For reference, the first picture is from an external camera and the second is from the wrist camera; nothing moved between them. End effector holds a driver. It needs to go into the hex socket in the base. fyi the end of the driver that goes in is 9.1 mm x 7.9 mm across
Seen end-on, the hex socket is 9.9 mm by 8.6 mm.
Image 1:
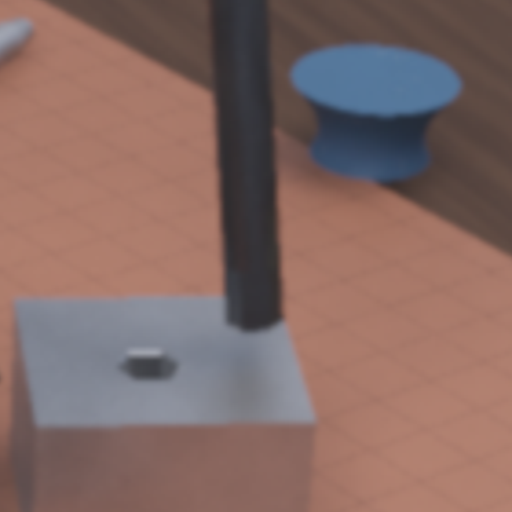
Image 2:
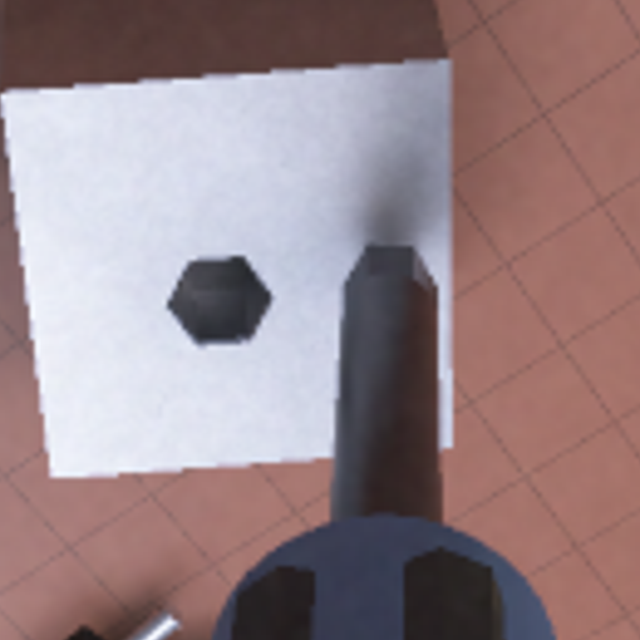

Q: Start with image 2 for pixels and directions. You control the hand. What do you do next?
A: Tilt the driver's rear end 4° to the right and 9° further from the camera, pivoting on its tip. Roll it 3° anticlockwise, as seen from its rear end. Move the driver 16.7 mm to the left and 2.1 mm further from the camera. Then guide it straight in.
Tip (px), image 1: x=255, y=324
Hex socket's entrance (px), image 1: x=149, y=365
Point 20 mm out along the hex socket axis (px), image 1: x=154, y=247
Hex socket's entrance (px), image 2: x=220, y=301
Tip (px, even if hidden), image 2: x=389, y=283
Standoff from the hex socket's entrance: 5.0 mm
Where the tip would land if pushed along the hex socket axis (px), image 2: x=385, y=258
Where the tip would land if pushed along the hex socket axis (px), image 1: x=253, y=353
